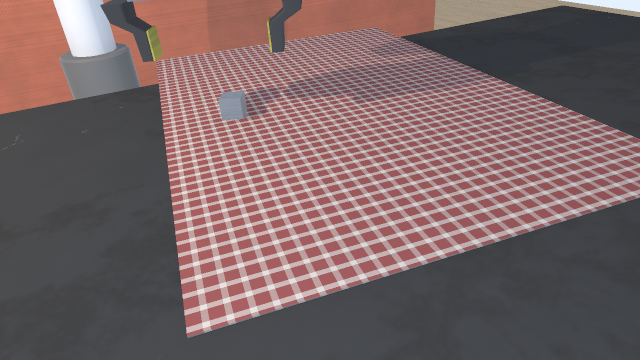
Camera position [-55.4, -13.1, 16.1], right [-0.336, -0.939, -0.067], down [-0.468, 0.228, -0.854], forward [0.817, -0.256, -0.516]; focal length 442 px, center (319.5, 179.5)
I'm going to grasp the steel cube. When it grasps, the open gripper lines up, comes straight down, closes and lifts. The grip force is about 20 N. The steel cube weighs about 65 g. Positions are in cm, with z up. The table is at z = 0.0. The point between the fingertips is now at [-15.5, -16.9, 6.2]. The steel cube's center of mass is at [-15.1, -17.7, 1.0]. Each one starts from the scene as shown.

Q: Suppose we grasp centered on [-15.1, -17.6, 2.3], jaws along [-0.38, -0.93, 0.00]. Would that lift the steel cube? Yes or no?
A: No

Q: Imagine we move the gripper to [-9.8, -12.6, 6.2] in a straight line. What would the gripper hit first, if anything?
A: Nothing

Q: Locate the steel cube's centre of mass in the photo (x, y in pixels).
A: [233, 105]

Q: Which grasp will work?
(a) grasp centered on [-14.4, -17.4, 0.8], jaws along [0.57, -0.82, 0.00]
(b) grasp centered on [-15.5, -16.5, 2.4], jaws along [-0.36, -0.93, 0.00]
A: (a)

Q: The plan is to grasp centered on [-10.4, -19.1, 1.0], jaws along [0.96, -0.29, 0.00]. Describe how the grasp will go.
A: A finger hits the steel cube on the way in.

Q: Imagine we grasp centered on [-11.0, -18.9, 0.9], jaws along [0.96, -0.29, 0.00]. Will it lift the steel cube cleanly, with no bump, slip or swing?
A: No

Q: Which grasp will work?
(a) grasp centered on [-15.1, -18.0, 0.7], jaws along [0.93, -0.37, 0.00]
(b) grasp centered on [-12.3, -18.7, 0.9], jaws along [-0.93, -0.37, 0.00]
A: (a)

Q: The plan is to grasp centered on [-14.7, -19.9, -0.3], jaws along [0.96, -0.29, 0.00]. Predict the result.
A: A finger hits the table on the way in.

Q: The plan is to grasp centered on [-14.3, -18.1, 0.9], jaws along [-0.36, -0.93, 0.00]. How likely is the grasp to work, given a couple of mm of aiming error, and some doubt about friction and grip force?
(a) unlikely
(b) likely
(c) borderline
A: b
